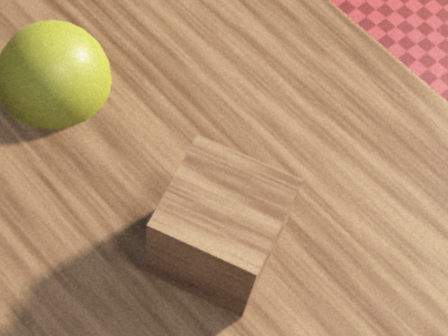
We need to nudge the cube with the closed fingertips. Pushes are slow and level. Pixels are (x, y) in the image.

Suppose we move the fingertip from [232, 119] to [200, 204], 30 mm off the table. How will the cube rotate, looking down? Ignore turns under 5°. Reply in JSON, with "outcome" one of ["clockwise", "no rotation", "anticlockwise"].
{"outcome": "anticlockwise"}
